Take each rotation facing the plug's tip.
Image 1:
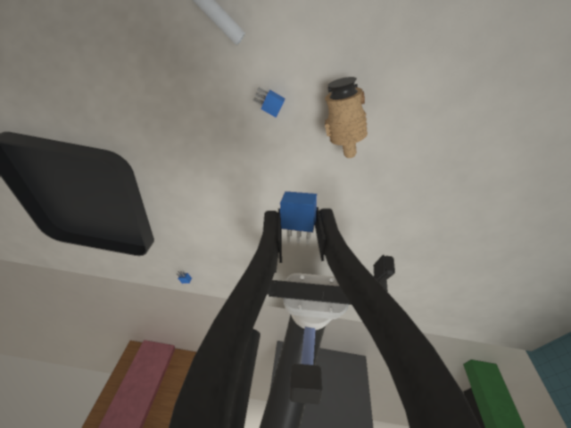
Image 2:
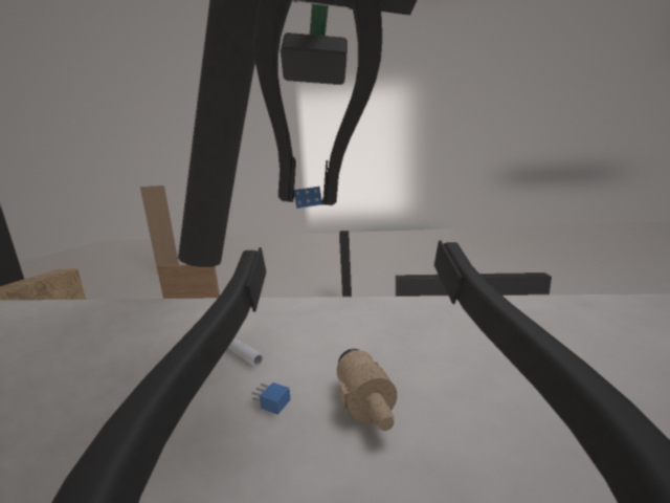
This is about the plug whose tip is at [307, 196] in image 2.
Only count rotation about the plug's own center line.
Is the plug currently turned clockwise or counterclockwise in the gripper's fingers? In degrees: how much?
Counterclockwise, 13.5°
